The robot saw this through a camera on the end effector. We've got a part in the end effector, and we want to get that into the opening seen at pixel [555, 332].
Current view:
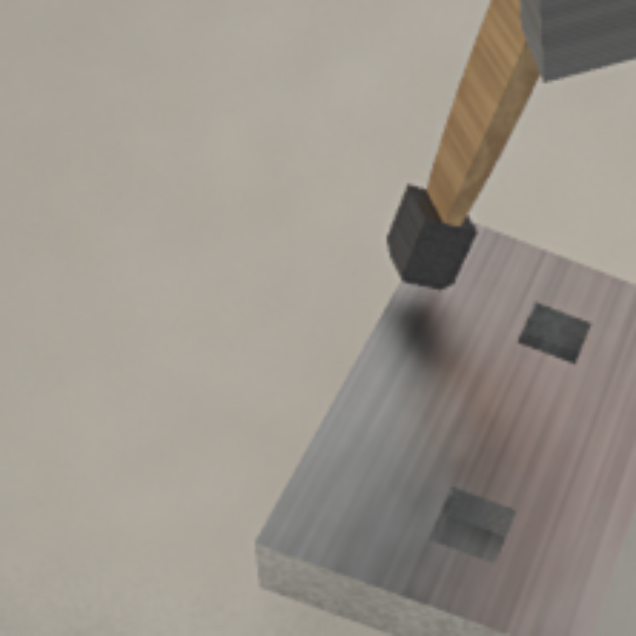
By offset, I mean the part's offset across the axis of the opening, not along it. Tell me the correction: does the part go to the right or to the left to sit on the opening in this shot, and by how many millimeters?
To the right, 17 millimeters

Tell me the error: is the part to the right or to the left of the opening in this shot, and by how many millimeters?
To the left, 17 millimeters

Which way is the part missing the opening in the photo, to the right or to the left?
It's missing it to the left.

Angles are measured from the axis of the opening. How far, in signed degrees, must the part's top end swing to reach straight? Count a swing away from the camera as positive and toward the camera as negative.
-16°

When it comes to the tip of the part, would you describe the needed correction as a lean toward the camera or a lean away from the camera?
Away

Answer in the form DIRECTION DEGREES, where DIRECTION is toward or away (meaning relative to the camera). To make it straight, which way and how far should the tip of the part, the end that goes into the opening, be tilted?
away 16

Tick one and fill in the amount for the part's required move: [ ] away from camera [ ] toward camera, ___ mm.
Toward camera, 1 mm

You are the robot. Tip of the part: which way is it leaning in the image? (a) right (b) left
b

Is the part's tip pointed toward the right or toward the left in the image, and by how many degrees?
Toward the left, 15°

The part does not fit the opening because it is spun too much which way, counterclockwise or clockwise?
counterclockwise

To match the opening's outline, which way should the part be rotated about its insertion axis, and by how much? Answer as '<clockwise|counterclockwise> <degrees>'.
clockwise 36

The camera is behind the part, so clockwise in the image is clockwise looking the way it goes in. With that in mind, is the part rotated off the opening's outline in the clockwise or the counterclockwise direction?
It's rotated off in the counterclockwise direction.
